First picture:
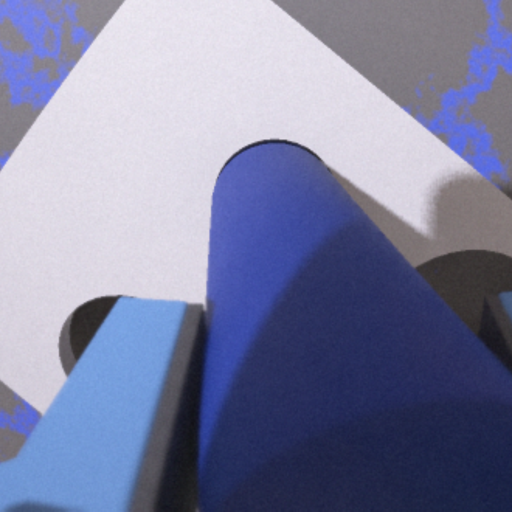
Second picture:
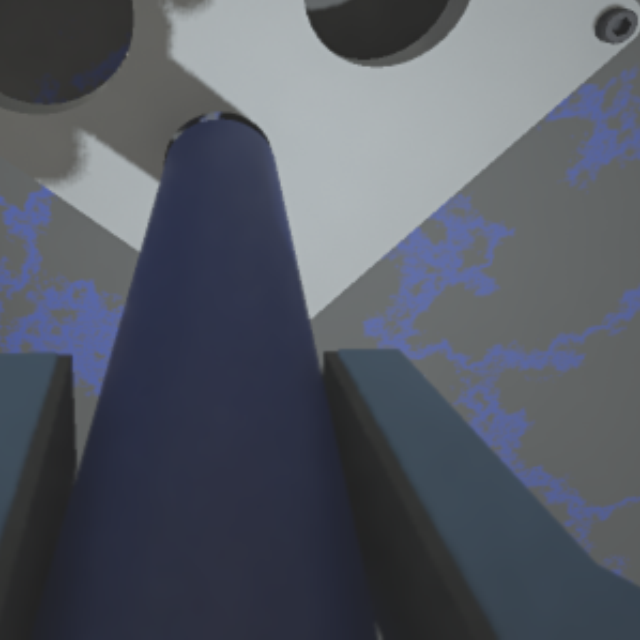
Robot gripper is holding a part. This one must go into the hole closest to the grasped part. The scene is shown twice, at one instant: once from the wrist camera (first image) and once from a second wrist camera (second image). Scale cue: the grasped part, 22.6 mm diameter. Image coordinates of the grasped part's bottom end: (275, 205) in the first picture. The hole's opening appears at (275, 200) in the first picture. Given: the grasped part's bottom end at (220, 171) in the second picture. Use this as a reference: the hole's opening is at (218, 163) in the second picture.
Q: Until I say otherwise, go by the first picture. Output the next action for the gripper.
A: Swing the part's back end 7° left, pivoting on its tip. Then push it straight in.

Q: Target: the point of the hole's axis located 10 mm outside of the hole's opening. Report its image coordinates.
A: (273, 215)

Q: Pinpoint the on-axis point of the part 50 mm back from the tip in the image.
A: (320, 334)

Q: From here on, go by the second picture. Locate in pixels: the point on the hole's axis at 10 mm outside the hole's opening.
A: (224, 185)

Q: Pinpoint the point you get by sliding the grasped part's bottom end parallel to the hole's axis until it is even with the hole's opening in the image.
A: (218, 163)

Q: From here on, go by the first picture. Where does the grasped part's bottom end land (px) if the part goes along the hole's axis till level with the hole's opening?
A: (276, 200)
